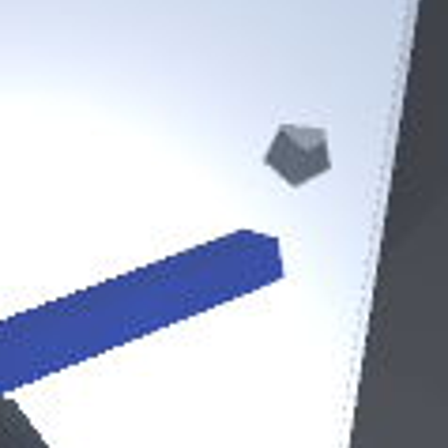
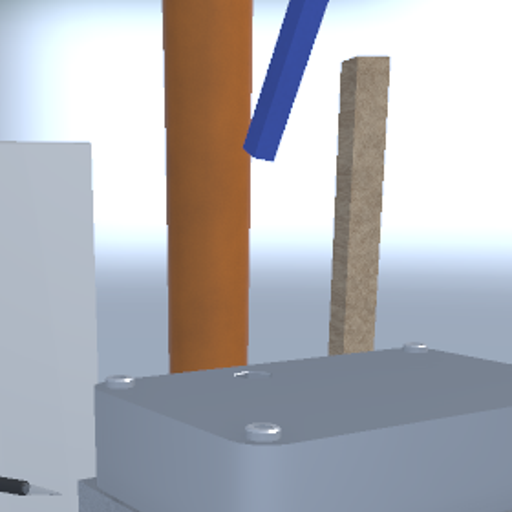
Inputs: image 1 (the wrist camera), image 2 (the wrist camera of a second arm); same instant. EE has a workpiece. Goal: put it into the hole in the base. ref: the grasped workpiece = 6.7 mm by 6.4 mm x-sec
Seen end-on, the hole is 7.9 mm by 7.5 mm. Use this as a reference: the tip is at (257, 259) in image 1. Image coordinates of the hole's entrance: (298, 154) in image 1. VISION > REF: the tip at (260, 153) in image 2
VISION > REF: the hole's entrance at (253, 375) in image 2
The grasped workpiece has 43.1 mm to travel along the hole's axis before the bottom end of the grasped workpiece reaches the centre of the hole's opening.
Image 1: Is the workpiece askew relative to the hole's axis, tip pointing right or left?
right
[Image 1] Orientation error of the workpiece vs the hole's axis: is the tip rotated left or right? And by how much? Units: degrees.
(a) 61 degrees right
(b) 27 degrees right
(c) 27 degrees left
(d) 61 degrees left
b
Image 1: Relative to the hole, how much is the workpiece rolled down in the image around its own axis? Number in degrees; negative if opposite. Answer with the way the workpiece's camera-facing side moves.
-1
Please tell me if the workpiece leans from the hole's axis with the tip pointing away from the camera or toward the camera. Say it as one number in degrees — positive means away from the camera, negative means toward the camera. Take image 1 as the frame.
-7
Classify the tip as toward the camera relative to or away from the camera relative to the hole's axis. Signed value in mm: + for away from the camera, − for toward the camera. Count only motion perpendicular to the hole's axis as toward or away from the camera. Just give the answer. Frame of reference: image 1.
0
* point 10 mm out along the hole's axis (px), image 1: (291, 175)
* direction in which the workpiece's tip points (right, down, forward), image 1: [0.73, -0.26, 0.63]
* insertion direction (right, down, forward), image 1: [0.33, -0.34, 0.88]
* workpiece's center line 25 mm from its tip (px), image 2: (304, 19)
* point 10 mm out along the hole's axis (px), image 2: (254, 326)
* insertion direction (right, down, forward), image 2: [0.00, 0.95, 0.31]
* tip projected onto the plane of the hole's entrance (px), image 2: (255, 375)
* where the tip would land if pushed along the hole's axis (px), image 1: (294, 154)
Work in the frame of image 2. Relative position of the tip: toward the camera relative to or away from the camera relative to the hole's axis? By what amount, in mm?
0 mm
